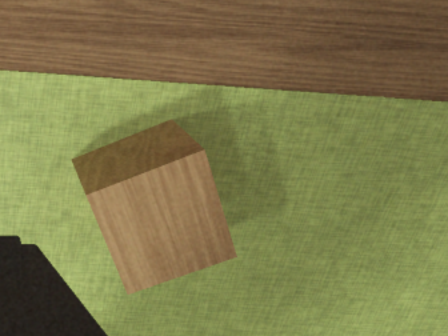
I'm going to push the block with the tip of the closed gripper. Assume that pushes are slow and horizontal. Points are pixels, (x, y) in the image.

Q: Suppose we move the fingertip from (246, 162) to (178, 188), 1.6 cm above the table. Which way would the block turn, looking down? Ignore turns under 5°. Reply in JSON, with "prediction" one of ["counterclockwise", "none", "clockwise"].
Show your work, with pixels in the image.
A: In the image, it goes mostly left.
The center of mass is at (150, 205). Projected to the push's height, it's at (146, 200).
The push's line passes through the center of mass.
Pushing left, through the center of mass, slides it with almost no turn.
Answer: {"prediction": "none"}
